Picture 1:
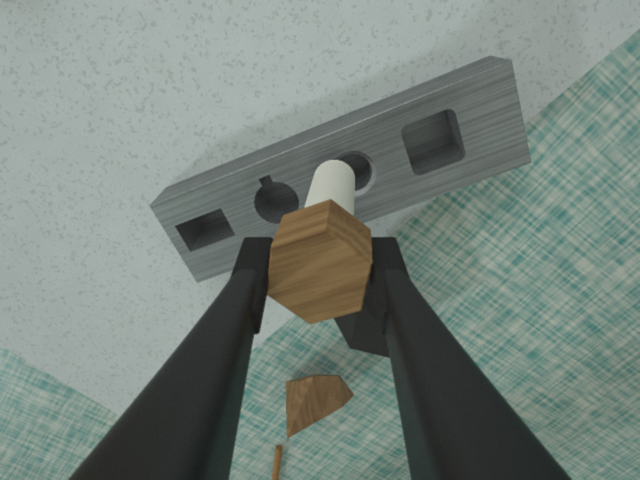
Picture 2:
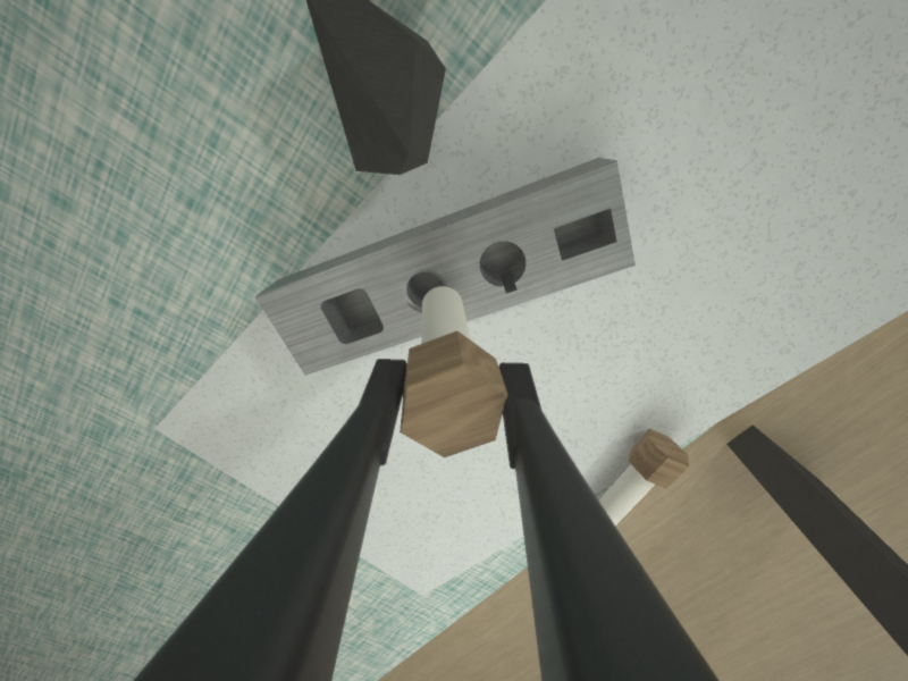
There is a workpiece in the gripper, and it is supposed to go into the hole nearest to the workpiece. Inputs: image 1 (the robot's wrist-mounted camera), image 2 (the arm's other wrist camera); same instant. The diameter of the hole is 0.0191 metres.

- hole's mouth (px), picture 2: [425, 291]
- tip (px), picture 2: [442, 305]
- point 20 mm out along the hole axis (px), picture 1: [355, 188]
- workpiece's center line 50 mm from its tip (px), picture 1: [326, 227]
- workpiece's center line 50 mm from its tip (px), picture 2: [447, 356]
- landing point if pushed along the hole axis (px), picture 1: [333, 170]
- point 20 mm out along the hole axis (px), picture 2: [421, 306]

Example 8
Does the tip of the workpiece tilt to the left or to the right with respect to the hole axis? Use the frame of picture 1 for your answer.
right

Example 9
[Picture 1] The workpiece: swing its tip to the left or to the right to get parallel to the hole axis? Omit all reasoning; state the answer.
left
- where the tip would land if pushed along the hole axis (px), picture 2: [443, 295]
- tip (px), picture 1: [334, 180]
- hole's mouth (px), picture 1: [352, 174]

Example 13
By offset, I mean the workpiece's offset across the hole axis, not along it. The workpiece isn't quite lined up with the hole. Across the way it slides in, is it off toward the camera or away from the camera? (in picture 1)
toward
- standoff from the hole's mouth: 13.7 mm

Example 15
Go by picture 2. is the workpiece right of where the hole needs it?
yes

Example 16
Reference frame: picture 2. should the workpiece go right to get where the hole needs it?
no
